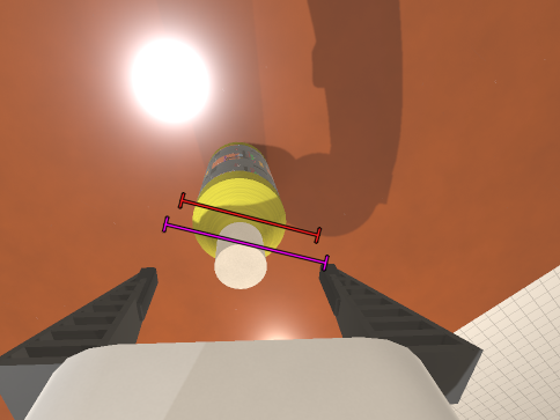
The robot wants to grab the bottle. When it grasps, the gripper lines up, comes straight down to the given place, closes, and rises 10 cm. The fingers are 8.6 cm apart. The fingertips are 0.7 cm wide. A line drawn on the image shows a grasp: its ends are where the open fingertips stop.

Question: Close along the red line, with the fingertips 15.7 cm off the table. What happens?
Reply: It slips out as the fingers close.
